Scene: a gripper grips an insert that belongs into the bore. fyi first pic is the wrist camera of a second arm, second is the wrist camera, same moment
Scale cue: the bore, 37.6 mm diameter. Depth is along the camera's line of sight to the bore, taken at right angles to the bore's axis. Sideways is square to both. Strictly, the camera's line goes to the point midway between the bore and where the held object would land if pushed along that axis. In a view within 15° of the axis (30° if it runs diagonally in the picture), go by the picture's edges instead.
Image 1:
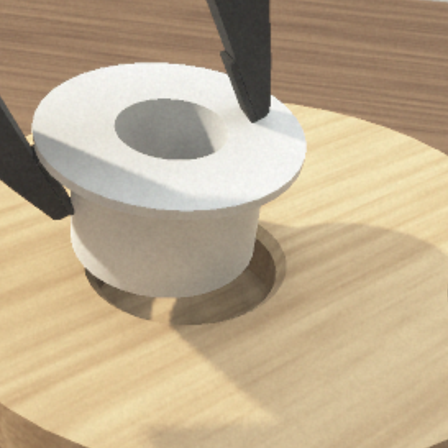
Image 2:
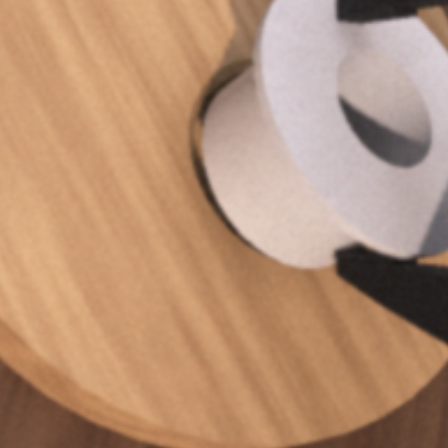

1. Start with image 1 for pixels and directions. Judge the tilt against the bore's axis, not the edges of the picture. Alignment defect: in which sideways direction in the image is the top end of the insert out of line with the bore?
Right

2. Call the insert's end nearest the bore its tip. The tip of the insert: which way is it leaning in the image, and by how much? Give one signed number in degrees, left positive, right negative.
3°

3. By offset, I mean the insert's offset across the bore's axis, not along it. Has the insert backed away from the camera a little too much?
Yes

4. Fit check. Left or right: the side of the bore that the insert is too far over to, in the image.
Left

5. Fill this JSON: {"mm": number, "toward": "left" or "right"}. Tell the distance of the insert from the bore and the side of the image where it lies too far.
{"mm": 5, "toward": "left"}

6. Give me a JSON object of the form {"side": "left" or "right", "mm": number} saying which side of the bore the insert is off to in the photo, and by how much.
{"side": "left", "mm": 5}

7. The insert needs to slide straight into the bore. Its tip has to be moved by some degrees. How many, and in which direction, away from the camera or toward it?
4 degrees, toward the camera.

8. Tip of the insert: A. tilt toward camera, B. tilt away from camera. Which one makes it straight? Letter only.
A

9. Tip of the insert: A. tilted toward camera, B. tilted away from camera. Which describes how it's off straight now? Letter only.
B
